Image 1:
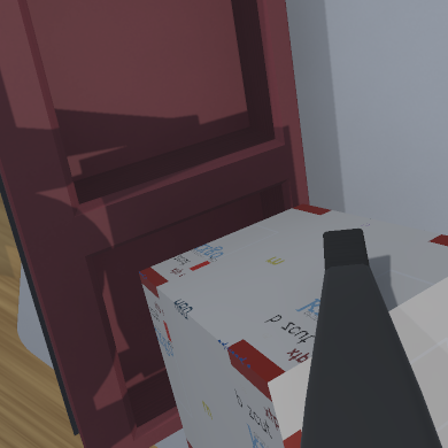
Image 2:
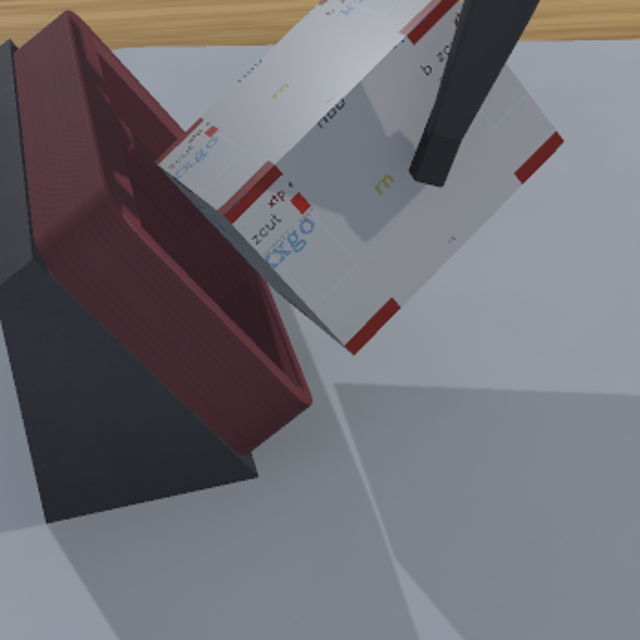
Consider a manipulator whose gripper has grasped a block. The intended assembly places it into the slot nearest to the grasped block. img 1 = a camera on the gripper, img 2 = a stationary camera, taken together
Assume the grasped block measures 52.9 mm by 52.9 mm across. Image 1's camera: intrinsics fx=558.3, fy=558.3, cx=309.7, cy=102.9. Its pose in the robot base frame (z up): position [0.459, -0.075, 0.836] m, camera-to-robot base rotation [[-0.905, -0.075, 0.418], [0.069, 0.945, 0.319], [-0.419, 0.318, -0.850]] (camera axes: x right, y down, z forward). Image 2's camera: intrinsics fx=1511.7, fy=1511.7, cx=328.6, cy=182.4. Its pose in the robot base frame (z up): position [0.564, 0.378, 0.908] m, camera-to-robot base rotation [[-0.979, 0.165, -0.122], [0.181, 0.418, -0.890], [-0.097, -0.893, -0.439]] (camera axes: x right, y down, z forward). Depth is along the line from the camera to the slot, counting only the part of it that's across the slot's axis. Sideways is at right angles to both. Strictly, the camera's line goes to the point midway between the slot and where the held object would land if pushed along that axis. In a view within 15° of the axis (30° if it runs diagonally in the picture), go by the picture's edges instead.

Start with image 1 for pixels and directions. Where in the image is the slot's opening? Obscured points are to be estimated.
(214, 305)

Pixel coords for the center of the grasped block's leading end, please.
(250, 319)

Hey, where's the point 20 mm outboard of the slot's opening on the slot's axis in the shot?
(245, 340)

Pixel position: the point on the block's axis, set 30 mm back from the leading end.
(300, 354)

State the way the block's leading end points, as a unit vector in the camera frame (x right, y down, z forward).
[-0.51, 0.04, 0.86]

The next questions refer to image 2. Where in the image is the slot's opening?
(205, 254)

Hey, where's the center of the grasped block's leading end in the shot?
(251, 256)

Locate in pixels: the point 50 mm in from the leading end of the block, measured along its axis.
(387, 121)

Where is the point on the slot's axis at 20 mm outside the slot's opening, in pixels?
(266, 206)

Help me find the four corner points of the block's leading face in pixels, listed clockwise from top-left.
(154, 161), (223, 215), (353, 355), (274, 290)

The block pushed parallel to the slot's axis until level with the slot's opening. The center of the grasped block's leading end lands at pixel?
(224, 277)

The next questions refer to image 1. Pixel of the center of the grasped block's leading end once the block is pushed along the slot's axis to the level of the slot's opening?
(236, 304)

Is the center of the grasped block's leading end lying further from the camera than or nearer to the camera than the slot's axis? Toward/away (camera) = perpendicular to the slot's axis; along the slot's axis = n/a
further

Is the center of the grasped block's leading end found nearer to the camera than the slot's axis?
no

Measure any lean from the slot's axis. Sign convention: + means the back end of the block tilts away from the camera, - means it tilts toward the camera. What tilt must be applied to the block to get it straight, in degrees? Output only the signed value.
+13

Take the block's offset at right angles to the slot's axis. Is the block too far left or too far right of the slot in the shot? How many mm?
Right, 5 mm

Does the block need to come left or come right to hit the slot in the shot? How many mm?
Left, 5 mm
